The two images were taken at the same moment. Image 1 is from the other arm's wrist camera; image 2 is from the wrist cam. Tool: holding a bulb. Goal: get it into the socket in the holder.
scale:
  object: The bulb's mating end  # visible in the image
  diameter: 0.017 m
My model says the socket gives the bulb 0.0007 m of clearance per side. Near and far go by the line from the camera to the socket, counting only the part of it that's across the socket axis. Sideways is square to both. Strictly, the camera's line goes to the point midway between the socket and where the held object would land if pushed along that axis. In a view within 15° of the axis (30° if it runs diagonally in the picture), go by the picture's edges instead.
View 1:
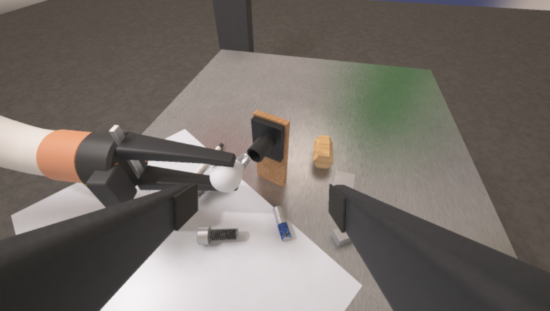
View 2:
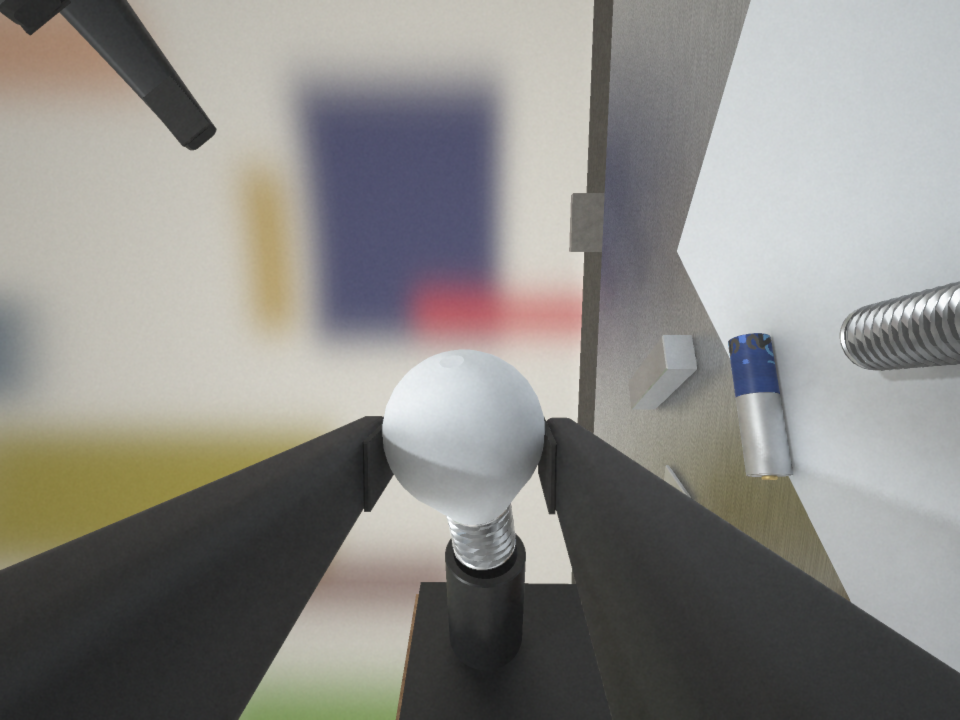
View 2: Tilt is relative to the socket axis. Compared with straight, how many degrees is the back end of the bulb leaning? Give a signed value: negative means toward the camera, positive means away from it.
-3°
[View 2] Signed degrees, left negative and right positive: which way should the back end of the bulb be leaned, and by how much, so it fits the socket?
+7°
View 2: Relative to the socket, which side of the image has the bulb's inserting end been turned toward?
Right
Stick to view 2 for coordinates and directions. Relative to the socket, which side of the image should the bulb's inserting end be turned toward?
Left
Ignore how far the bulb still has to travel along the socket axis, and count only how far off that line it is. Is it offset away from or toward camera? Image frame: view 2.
Toward
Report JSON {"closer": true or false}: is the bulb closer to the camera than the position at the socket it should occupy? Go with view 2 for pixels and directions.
{"closer": true}
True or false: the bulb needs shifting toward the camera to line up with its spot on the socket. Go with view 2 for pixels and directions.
False
